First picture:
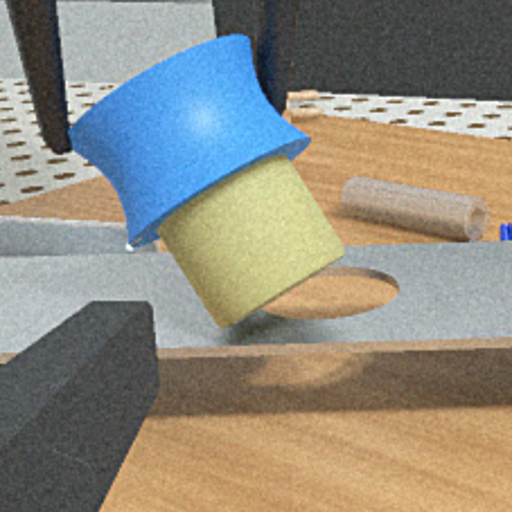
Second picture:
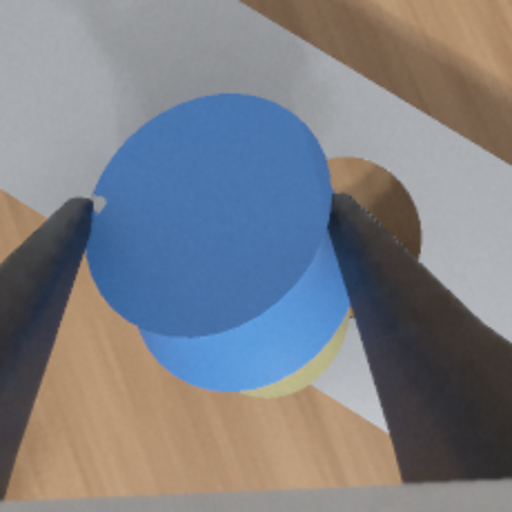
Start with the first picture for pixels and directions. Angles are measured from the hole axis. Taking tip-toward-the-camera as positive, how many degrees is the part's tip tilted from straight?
22 degrees

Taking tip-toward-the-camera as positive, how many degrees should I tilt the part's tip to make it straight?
-22 degrees

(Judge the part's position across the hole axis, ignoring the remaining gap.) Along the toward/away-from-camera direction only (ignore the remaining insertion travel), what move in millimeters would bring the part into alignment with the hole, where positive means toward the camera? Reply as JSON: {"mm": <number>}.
{"mm": -17.3}

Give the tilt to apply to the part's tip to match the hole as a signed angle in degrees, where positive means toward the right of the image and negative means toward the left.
-26°

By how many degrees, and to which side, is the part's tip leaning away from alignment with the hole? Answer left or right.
26 degrees, right

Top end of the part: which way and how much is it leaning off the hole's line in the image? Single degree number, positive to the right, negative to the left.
-26°

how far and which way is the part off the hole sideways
8.3 mm left

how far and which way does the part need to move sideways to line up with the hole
8.3 mm right
